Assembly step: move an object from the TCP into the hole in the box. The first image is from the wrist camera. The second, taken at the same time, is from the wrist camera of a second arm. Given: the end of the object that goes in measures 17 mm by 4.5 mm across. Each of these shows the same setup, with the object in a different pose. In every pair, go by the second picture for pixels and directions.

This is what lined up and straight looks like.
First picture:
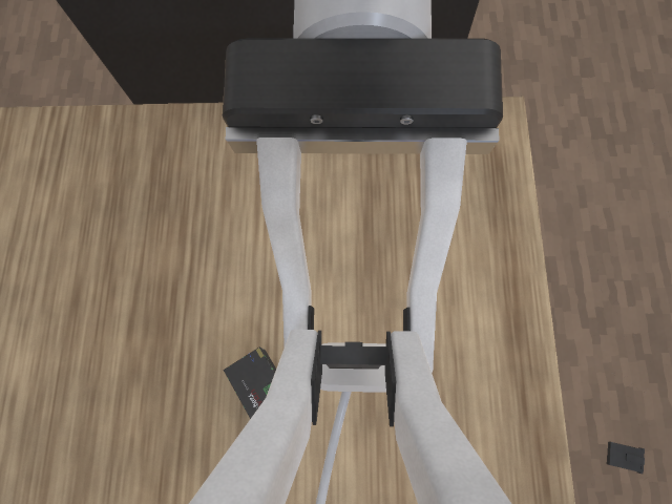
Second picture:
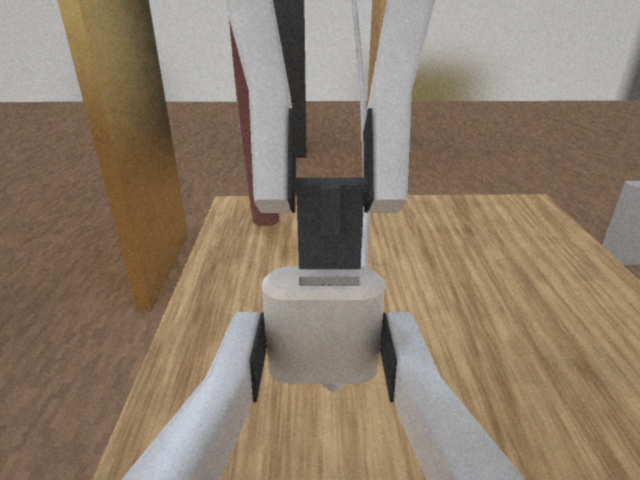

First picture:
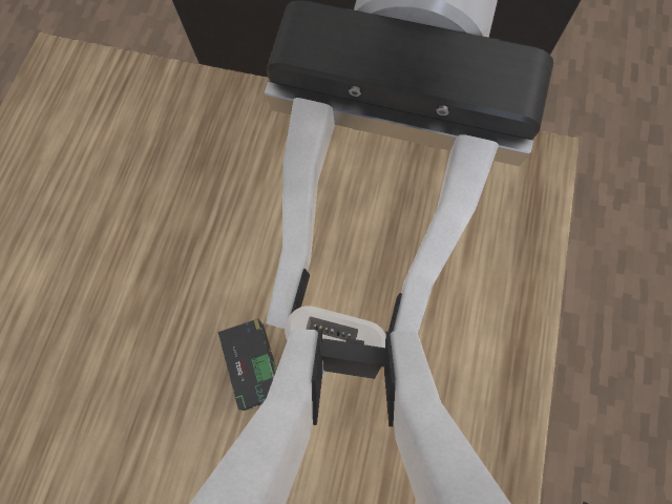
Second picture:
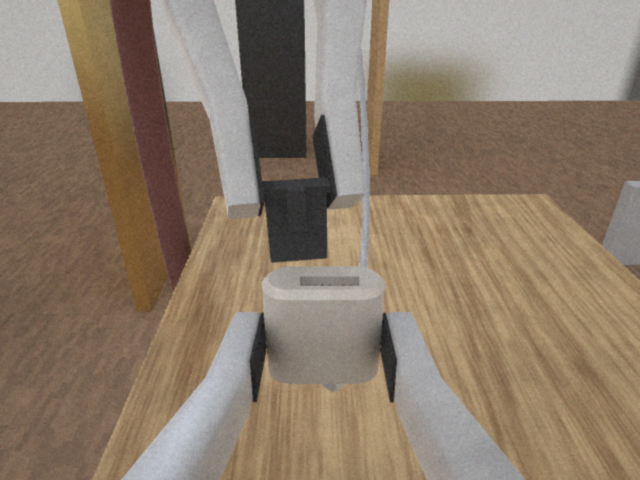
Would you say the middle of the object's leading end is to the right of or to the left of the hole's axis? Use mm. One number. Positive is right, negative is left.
-8.9
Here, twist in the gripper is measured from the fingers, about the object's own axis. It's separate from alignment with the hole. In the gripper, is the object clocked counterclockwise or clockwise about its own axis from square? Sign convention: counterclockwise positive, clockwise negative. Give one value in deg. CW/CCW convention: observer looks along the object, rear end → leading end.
-7
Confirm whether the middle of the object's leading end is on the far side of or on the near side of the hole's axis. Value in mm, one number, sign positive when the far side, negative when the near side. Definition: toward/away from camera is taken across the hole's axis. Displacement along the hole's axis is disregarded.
11.2
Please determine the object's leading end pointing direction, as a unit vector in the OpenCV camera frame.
[0.01, 0.81, 0.59]
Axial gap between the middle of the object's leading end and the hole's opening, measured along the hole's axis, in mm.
1.5 mm

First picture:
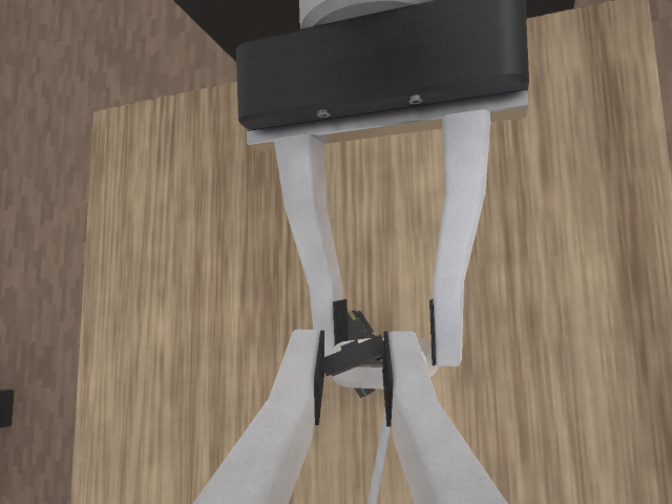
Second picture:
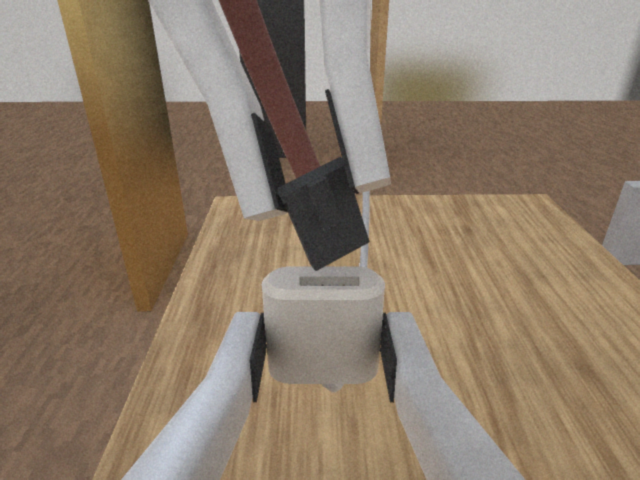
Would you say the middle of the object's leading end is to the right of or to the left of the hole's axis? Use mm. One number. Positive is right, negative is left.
2.8
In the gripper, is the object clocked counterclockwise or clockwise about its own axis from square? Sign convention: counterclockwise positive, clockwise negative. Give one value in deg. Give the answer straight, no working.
23
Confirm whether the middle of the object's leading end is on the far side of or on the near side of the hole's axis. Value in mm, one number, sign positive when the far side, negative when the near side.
-0.4
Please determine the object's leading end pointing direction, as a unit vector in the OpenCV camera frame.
[0.30, 0.75, 0.59]
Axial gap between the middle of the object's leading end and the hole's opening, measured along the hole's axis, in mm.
9.3 mm
